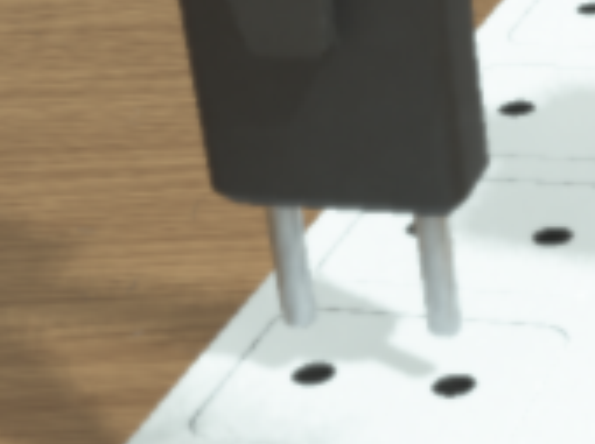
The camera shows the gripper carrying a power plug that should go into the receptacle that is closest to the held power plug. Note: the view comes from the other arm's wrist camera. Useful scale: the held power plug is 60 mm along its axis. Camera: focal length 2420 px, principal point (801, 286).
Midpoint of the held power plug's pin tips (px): (372, 326)
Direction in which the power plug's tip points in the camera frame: [0.03, 0.86, 0.51]
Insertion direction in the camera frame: [0.05, 0.87, 0.49]
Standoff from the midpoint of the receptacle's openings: 8.1 mm
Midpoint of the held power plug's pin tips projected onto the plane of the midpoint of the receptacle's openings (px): (381, 381)
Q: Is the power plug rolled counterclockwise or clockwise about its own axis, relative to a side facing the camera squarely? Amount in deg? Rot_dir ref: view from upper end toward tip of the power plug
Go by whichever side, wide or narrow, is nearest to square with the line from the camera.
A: 23° clockwise
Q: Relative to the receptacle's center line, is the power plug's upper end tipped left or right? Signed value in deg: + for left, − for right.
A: 0
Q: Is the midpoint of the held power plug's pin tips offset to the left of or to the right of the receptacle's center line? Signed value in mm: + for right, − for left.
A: -0.3
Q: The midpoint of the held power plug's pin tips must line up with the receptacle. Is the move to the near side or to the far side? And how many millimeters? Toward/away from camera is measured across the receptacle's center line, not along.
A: 0.2 mm to the far side
